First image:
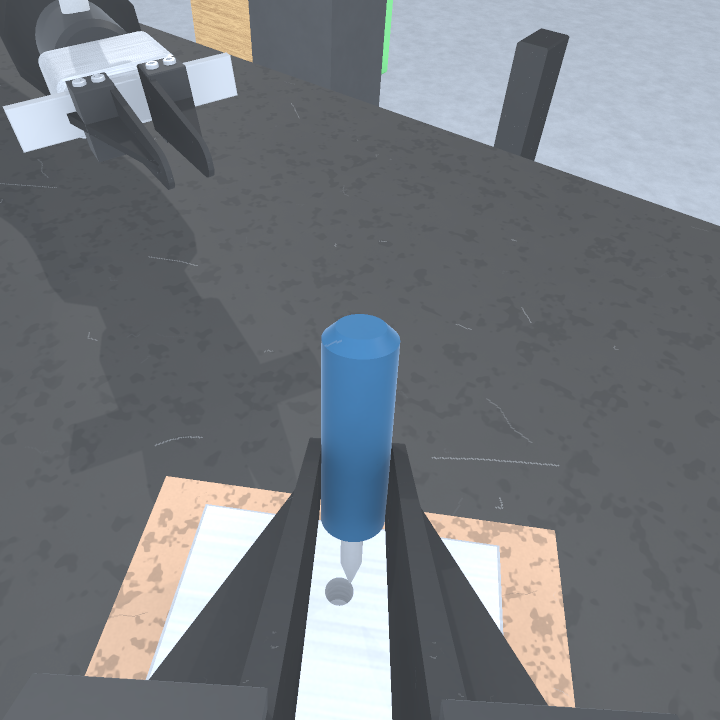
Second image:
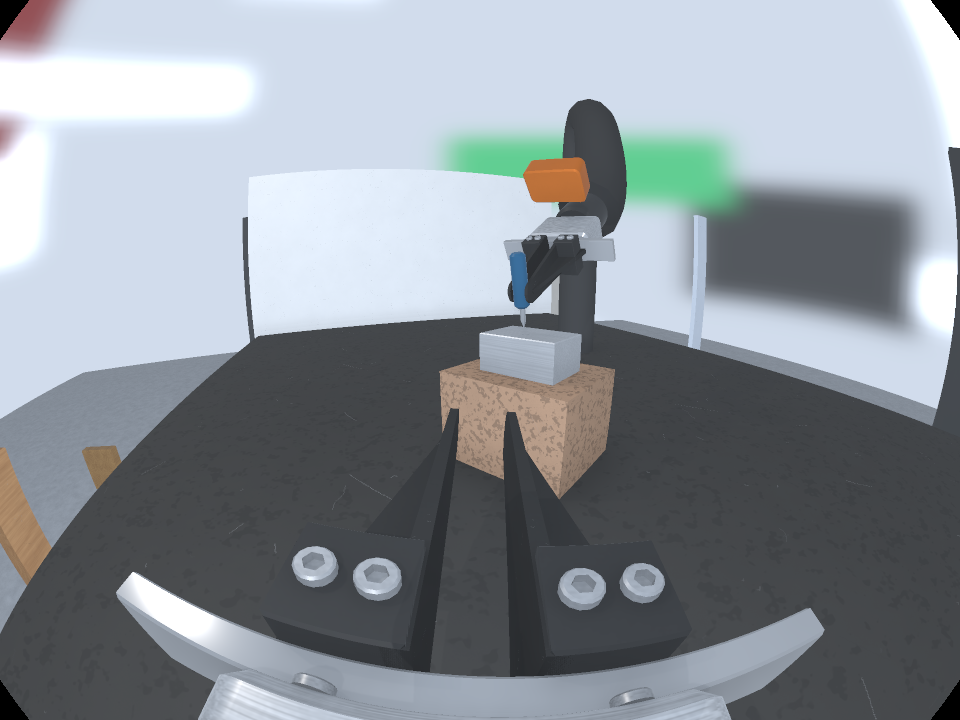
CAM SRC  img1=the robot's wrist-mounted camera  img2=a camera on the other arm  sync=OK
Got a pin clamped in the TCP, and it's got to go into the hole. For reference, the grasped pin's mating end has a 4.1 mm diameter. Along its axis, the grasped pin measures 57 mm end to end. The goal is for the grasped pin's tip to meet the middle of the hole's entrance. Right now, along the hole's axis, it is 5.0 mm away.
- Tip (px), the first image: [350, 581]
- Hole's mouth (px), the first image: [339, 591]
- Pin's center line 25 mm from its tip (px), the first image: [354, 489]
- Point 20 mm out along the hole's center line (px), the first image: [342, 545]
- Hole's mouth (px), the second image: [526, 334]
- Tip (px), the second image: [524, 327]
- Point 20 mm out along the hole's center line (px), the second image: [526, 308]
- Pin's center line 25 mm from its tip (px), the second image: [521, 296]
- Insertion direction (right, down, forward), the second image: [0.01, 0.97, 0.25]
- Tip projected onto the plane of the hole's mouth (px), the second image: [523, 334]
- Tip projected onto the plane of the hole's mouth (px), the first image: [349, 592]
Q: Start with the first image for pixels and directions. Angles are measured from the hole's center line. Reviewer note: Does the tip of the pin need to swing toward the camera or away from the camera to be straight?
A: The tip needs to swing 14° away from the camera.
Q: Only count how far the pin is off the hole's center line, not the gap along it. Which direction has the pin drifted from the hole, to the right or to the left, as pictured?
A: It has drifted to the right.
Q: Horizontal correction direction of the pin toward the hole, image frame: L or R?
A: L
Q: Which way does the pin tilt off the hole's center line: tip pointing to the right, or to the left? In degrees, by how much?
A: 2° right
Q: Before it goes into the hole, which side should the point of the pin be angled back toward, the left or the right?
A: It should be angled back toward the left.
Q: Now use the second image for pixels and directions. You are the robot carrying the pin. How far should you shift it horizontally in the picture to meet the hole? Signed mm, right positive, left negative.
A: +1.8 mm
